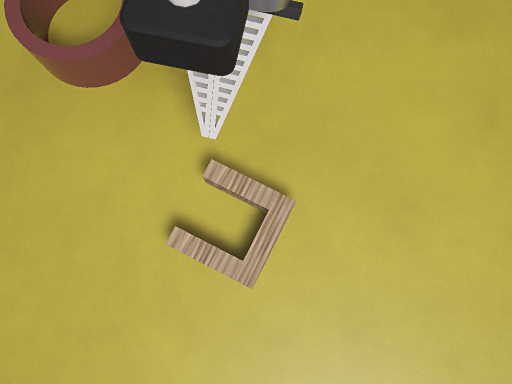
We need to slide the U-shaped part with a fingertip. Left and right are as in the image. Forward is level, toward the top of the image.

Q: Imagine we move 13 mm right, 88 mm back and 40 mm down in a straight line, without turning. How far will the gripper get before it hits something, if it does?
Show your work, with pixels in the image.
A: Path of the gripper's tip: (209, 136) to (230, 268)
Height above the table: 53 mm to 13 mm
After 83 mm, a finger hits the U-shaped part at (220, 250).
Answer: About 83 mm
